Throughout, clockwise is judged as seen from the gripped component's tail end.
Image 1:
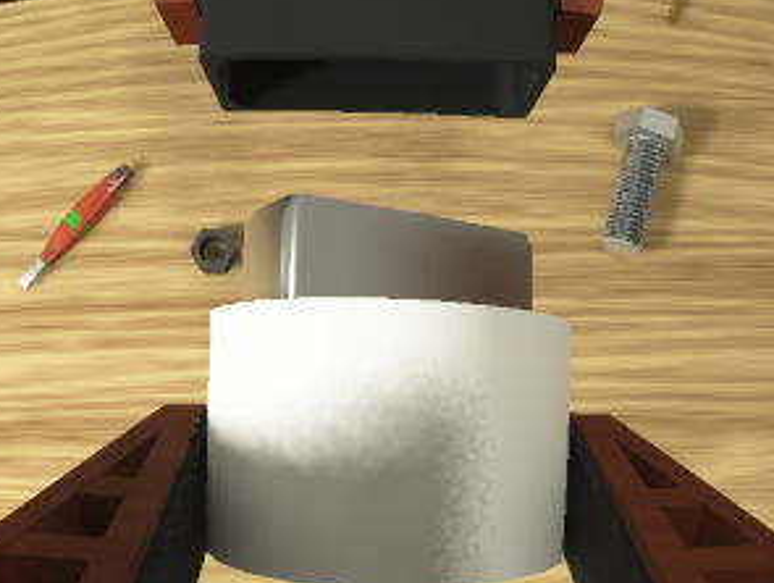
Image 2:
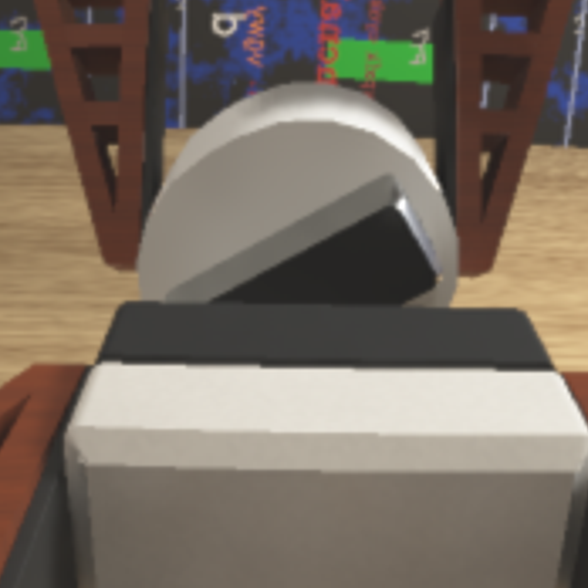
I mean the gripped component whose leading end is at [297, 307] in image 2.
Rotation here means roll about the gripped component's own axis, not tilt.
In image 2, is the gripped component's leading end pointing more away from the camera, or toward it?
toward
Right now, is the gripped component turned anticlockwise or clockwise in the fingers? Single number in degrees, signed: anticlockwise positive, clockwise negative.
-30.8
